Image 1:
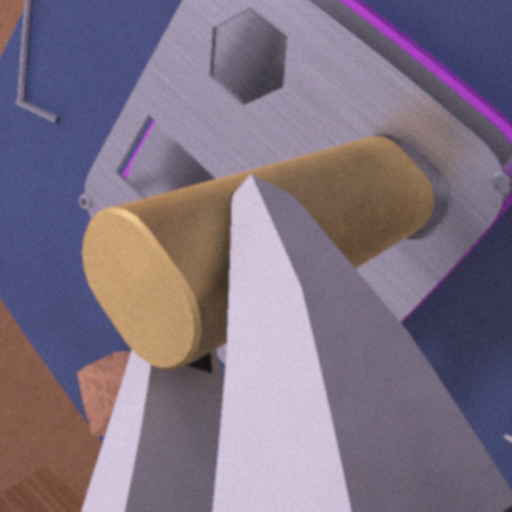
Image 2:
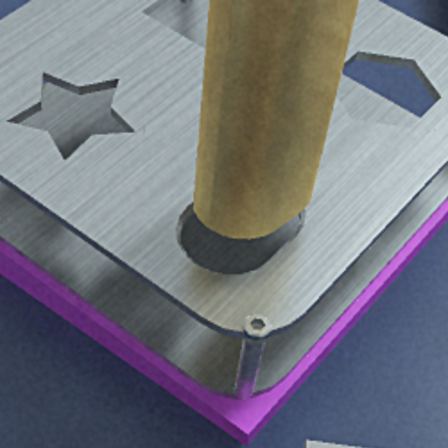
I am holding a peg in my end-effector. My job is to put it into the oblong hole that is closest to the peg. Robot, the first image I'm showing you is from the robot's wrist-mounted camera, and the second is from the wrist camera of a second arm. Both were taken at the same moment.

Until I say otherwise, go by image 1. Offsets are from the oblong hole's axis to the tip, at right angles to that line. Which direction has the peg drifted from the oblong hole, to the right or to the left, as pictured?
It has drifted to the left.

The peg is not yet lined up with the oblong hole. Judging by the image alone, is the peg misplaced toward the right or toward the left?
Toward the left

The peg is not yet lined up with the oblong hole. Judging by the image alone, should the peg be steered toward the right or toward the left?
Toward the right

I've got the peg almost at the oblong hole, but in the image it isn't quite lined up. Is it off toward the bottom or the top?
top

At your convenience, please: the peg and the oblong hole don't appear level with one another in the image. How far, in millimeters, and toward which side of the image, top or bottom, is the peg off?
Toward the top, 2.0 mm

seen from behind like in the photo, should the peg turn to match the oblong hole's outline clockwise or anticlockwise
anticlockwise

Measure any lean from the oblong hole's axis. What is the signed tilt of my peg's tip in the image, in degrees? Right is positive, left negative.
7°

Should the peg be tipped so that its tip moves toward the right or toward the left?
Its tip should move toward the left.
